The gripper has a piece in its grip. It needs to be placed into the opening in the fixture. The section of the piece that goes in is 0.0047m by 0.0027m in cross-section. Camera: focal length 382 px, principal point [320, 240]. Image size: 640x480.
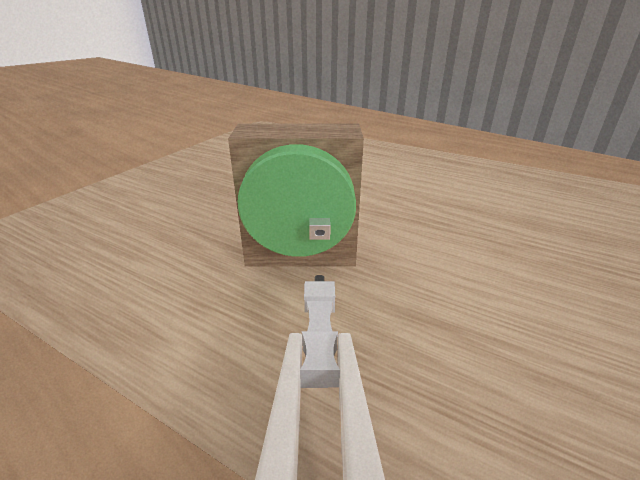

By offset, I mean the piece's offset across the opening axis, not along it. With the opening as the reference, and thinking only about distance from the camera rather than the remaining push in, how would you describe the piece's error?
Further from the camera than the target

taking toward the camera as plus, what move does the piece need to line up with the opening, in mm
+9.0 mm

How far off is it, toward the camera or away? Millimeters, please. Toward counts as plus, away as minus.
-9.0 mm
